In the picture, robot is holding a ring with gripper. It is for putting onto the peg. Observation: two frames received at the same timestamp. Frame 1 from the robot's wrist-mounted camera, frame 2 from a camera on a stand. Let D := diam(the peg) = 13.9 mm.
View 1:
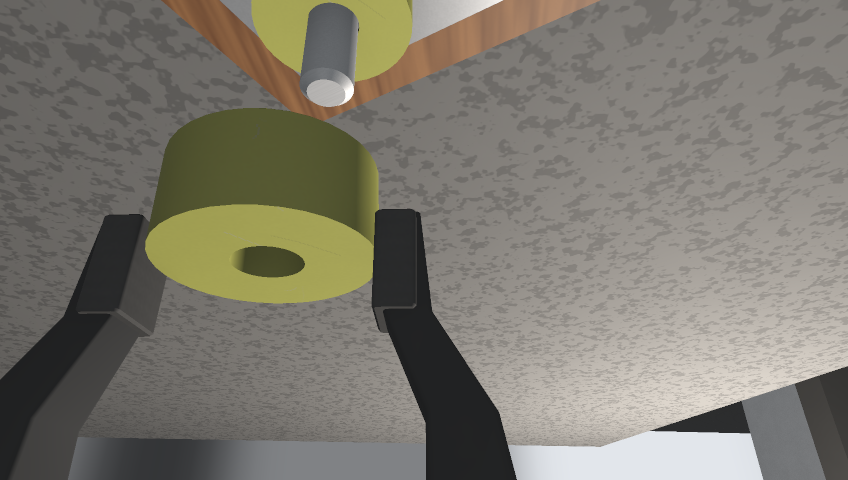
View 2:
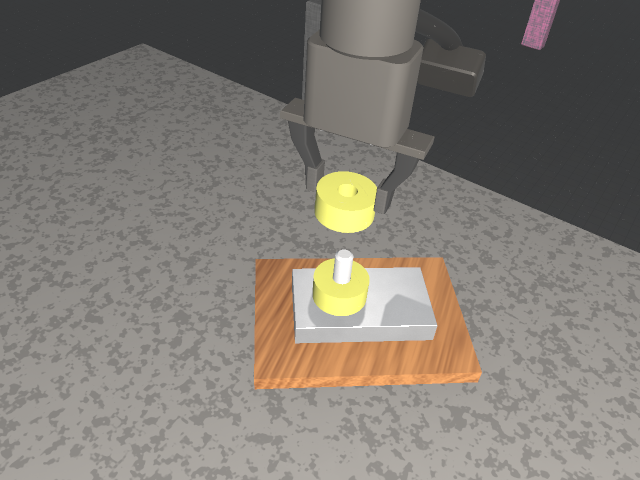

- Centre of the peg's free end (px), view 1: [326, 93]
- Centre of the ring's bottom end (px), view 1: [276, 176]
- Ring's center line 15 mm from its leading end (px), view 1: [270, 237]
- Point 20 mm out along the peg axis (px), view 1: [319, 156]
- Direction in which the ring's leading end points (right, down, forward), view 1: [-0.05, -0.88, 0.46]
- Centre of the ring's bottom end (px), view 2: [344, 212]
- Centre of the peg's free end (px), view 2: [344, 254]
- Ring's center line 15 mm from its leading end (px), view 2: [346, 196]
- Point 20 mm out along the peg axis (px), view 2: [347, 234]
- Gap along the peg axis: 31.8 mm
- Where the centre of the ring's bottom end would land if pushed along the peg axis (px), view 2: [340, 244]
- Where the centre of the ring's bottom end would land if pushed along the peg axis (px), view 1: [291, 69]
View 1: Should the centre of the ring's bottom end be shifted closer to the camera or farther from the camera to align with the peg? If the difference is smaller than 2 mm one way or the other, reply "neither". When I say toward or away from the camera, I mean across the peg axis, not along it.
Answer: Farther
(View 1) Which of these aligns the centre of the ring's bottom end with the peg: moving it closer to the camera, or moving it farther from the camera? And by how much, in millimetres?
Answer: 6.3 mm farther
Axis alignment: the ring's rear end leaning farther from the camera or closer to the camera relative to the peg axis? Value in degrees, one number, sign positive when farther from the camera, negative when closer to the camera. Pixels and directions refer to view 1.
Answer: 0
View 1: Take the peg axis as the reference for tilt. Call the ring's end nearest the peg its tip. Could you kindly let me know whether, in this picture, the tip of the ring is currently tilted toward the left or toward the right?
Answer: The tip is tilted toward the left.
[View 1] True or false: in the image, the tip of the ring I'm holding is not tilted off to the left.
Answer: False
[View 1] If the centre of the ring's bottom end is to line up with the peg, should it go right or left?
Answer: Right
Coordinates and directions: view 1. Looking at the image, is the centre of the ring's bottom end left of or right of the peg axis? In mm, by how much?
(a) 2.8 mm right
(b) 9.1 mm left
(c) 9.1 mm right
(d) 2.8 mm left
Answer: b
